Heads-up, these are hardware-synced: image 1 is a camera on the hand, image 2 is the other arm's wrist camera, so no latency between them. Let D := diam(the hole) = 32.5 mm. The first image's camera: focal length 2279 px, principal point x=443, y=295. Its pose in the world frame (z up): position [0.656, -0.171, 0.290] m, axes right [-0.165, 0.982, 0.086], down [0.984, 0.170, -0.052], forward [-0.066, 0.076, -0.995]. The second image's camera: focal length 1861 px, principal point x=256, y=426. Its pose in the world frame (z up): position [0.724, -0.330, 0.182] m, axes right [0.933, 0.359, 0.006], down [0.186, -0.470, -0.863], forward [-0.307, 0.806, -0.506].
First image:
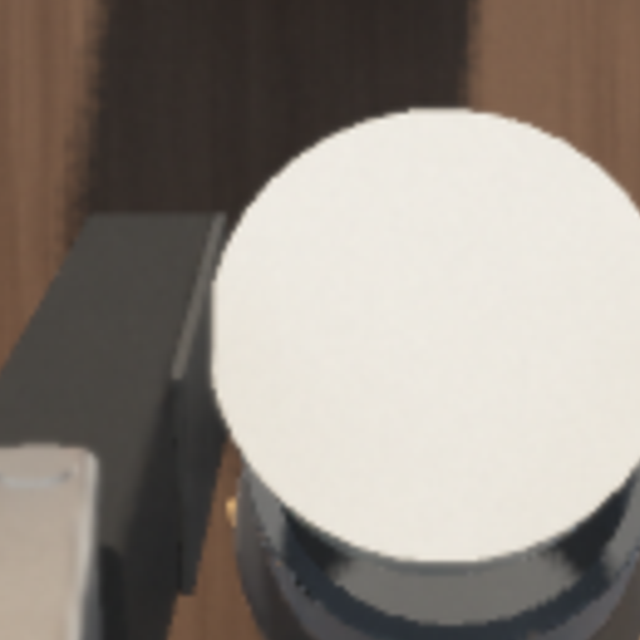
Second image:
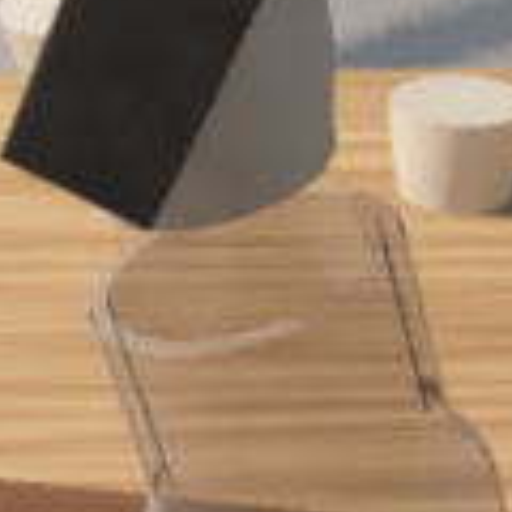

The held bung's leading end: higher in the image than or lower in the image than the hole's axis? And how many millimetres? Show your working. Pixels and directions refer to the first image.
Leading end at x=439, y=406, hole at x=454, y=439
Gap along the axis ≈ 12.1 mm
Pushed straight in, it lands at x=439, y=442
Its miss has a component of 3.1 px down in the image
Scale that way ≈ 11.13 px/mm
Offset = 3.1 / 11.13 = 0.3 mm
So: 0.3 mm lower

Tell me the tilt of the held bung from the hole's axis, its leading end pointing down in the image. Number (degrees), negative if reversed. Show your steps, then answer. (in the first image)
Leading end at x=439, y=406
20 mm back along its center line: x=442, y=342
If it were straight, that would be at x=439, y=336
The difference has a component of 5.5 px down in the image
At about 12.97 px/mm, that's 5.5 / 12.97 = 0.4 mm
Its tail end leans asin(0.4 / 20) = 1° that way, so its leading end points up in the image
So: -1

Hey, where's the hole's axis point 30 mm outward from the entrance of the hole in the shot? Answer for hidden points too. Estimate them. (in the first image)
x=455, y=341

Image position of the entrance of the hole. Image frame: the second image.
x=243, y=262

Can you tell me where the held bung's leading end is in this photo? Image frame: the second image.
x=214, y=172

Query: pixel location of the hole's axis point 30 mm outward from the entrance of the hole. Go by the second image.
x=167, y=15

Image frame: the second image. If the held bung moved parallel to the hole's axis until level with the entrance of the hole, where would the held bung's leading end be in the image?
x=243, y=267
